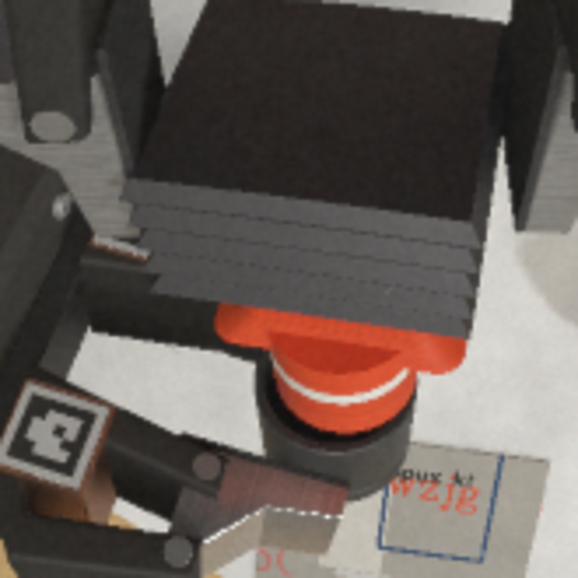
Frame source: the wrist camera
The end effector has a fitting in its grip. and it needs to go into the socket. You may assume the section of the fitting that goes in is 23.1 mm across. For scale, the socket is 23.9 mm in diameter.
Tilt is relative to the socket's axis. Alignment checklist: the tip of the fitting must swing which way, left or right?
left
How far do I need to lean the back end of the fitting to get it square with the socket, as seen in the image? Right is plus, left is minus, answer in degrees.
2.3°
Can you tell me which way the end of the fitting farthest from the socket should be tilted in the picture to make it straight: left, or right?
Right
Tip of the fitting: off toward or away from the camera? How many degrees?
Toward, 1.5°
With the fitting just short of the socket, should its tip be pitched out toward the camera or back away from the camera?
Back away from the camera
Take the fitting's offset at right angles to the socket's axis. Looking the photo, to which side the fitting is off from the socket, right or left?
Right
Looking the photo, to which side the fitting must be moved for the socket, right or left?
Left
